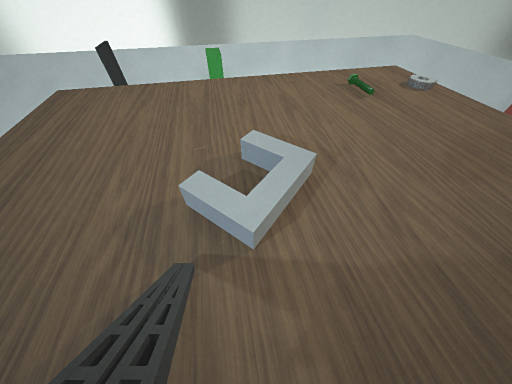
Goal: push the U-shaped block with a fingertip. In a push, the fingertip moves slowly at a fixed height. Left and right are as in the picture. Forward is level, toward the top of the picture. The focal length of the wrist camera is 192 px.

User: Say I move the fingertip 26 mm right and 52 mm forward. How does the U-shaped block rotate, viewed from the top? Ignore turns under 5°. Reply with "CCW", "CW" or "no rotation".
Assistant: CW
